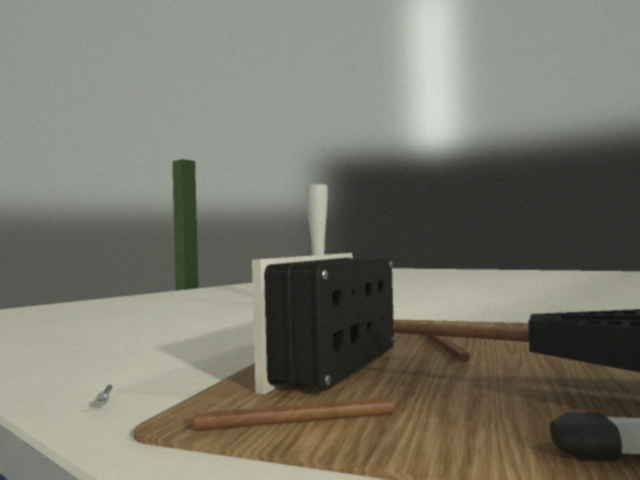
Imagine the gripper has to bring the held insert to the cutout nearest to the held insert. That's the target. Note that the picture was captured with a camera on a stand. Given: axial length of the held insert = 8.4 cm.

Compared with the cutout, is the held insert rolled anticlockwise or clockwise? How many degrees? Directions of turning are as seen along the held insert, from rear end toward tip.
Hard to tell from this view: probably between 12 deg clockwise and 24 deg anticlockwise. I'd look again from closer, or from another side.
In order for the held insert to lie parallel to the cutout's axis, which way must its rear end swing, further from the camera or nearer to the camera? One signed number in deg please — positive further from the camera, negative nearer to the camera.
0
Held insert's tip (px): [394, 326]
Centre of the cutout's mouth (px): [369, 325]
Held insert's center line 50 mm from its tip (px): [483, 331]
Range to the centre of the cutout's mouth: 28.8 cm
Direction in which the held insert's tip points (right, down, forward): [-0.88, 0.03, 0.47]
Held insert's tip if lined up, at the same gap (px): [394, 326]
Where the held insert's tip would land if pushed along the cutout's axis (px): [369, 324]
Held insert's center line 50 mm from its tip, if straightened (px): [483, 331]
